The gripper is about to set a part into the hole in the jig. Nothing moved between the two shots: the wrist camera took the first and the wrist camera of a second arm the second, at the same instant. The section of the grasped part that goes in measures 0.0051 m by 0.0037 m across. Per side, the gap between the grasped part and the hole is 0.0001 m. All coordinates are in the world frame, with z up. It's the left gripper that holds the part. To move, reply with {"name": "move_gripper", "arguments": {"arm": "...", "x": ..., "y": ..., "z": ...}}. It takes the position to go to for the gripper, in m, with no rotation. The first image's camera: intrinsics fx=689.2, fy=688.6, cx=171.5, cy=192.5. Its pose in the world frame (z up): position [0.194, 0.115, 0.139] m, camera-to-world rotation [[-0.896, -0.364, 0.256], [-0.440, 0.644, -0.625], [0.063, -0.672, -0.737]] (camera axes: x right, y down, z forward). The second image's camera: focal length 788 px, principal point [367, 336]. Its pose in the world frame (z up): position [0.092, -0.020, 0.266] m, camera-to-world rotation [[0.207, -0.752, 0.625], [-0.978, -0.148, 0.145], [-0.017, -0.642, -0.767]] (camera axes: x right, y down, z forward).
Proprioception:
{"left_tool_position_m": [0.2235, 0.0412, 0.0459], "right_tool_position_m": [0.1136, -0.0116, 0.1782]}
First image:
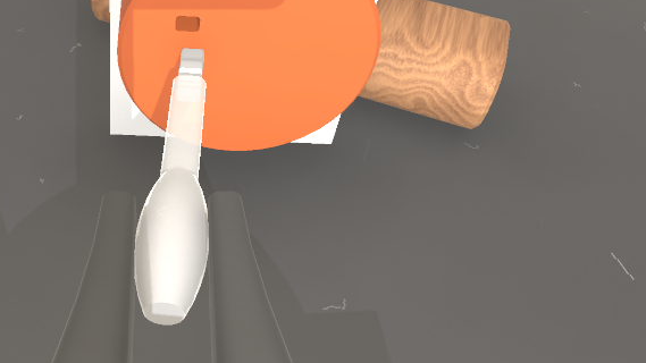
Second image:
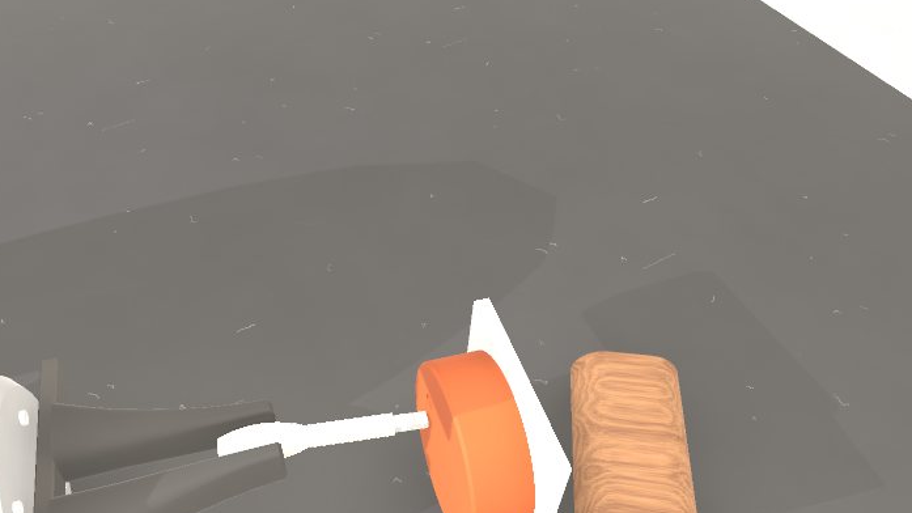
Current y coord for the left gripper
0.0412 m
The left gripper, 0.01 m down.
{"name": "move_gripper", "arguments": {"arm": "left", "x": 0.2235, "y": 0.0412, "z": 0.0359}}
